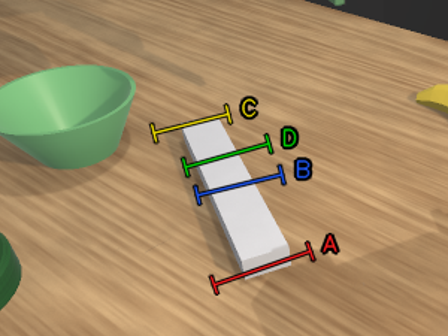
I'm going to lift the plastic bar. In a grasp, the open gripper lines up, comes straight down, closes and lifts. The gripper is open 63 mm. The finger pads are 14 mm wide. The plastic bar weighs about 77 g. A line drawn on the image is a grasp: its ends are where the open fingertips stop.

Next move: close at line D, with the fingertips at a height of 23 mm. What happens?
The fingers miss it, and close on air.
